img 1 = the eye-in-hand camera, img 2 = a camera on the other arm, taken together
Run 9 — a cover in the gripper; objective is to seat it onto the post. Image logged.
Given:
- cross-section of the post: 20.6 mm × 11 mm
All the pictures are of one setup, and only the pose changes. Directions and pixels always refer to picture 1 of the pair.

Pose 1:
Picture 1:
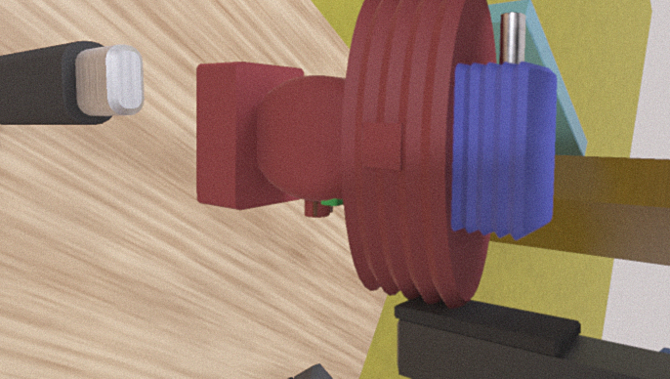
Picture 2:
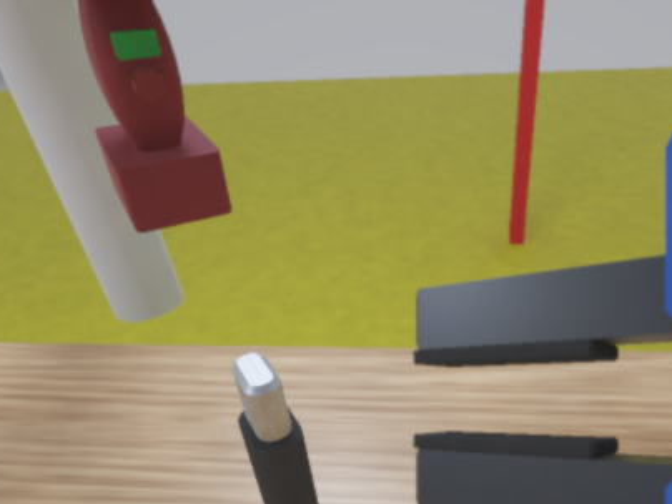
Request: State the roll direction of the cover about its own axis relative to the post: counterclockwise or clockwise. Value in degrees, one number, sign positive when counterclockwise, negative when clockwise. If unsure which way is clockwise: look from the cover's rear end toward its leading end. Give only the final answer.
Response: -1
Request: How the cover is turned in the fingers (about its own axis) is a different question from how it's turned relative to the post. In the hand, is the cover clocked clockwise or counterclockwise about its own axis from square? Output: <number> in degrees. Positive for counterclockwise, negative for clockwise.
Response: 2

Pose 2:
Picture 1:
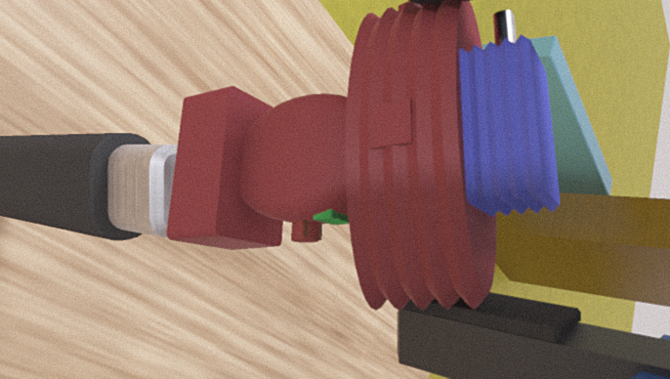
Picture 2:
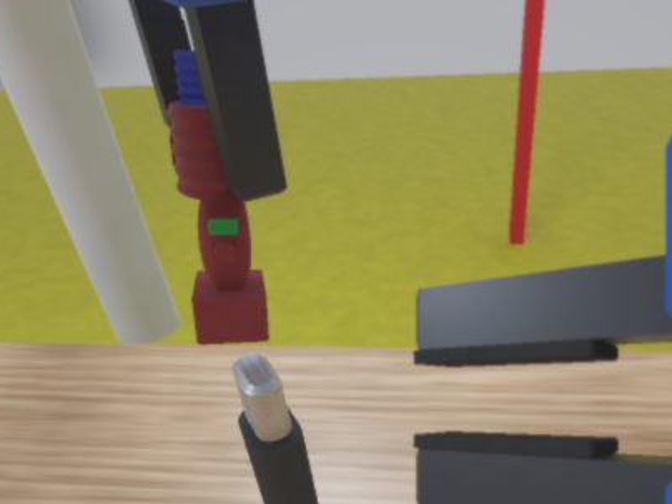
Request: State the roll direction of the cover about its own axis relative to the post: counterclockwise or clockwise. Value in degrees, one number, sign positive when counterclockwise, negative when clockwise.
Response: -16
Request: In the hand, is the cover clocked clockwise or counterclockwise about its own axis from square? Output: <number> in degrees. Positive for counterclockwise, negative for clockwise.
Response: -16

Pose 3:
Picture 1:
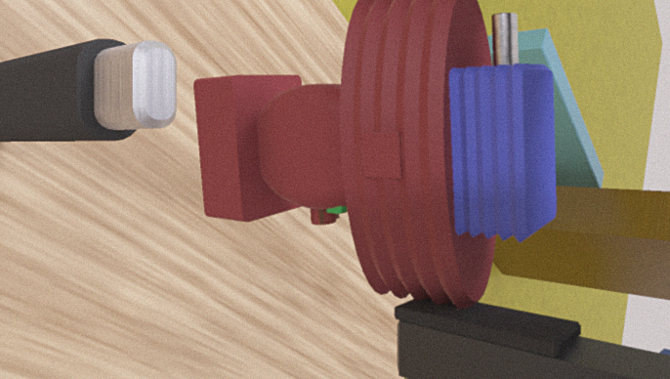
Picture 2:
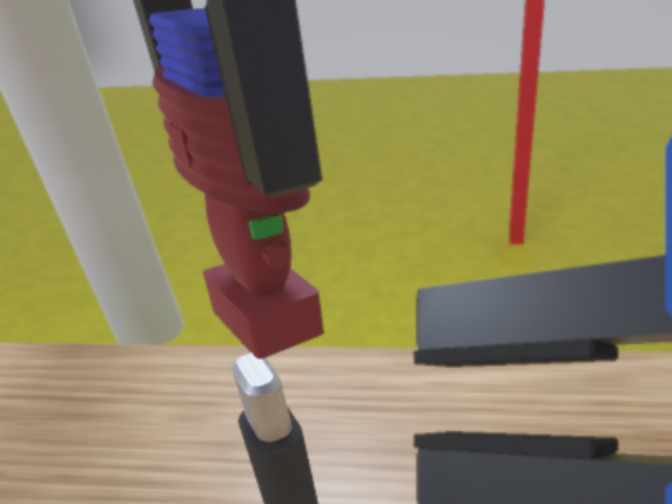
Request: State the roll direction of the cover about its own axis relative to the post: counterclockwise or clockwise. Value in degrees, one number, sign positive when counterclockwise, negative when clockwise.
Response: 6
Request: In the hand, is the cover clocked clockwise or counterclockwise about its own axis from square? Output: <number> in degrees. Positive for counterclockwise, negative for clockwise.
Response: 6

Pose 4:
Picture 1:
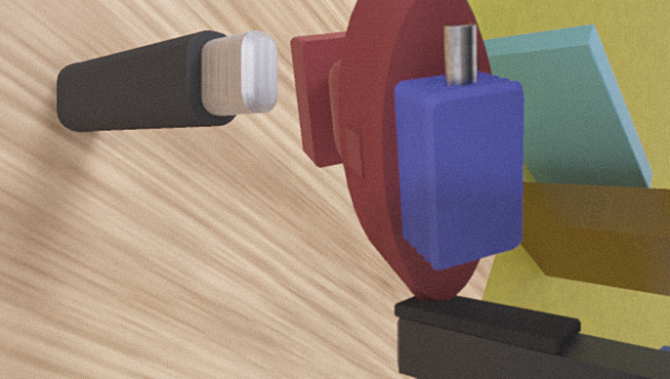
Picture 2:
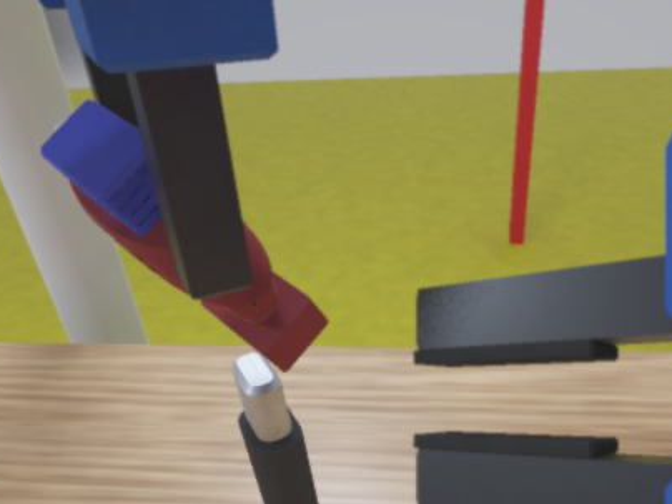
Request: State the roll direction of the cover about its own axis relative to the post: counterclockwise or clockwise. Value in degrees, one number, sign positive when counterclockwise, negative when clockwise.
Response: 14
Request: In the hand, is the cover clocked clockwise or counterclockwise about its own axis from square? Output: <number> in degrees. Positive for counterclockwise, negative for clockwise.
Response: 10

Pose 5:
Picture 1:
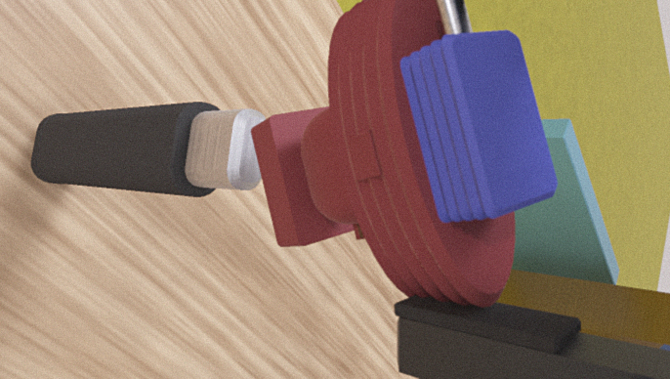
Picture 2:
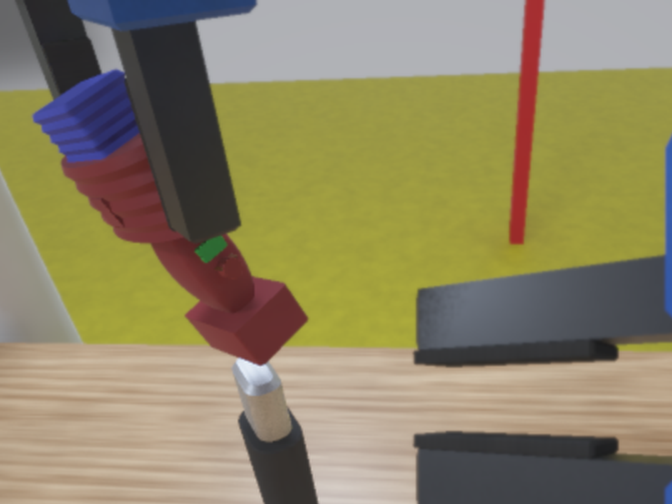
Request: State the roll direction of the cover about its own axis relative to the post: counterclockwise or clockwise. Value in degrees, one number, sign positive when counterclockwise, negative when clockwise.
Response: 18
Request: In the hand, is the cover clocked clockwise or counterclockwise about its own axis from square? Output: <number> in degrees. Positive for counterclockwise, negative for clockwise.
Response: 10
